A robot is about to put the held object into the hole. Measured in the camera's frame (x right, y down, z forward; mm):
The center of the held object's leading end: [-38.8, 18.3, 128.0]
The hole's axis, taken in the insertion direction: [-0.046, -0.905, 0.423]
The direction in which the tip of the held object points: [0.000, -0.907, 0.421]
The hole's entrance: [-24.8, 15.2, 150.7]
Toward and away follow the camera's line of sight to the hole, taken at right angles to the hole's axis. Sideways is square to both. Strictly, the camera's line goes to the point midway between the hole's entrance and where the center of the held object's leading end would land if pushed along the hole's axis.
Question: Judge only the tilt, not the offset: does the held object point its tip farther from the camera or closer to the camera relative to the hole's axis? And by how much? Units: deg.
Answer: closer, 1°
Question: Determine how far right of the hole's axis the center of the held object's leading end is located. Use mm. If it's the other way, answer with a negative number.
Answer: -18
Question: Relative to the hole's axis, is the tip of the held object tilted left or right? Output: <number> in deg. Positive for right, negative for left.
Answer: 3
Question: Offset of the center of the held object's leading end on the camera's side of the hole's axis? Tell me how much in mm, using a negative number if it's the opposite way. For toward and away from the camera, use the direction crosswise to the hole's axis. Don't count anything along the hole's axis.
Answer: 16
